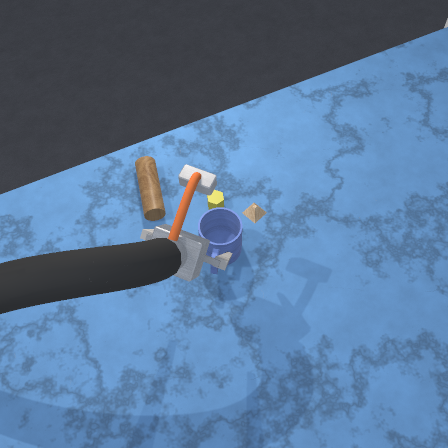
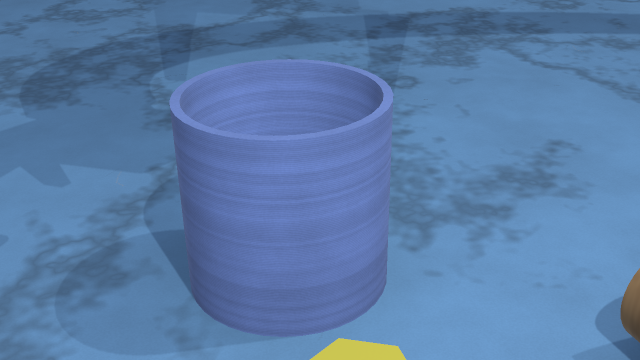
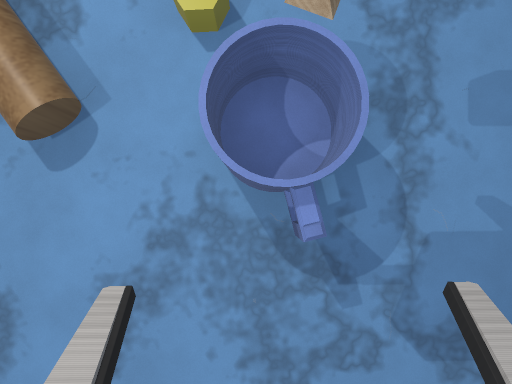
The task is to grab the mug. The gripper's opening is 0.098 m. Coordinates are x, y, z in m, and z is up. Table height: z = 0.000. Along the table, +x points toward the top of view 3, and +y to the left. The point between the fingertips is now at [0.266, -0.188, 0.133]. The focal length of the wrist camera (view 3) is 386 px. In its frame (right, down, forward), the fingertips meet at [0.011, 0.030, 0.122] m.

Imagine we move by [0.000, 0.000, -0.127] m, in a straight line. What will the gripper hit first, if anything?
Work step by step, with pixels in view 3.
Path of the gripper's tip: [289, 288] to [272, 245]
Height above the table: 0.133 m to 0.007 m
Nothing is in the way.
Answer: Nothing
